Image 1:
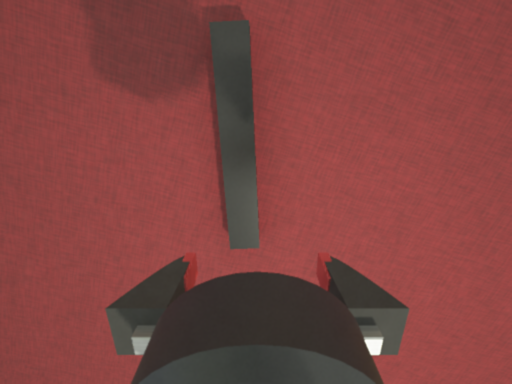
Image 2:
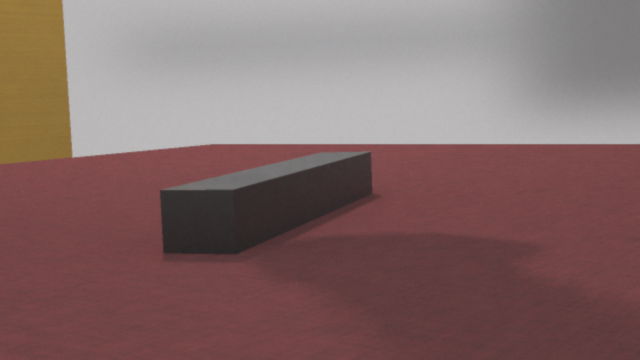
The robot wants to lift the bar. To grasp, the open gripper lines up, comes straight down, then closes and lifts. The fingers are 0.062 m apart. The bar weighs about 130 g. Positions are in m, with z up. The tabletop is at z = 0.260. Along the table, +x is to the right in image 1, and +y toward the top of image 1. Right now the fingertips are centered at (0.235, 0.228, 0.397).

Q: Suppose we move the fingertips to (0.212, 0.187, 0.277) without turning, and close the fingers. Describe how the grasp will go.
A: It's held firmly, and lifts cleanly.

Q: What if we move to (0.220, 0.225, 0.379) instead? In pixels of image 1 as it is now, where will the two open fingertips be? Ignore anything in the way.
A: (178, 248) and (283, 248)

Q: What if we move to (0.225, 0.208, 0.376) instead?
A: (190, 270) and (290, 270)

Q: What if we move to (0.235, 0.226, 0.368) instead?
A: (207, 237) and (306, 237)

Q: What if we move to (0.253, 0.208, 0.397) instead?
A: (233, 294) and (347, 294)
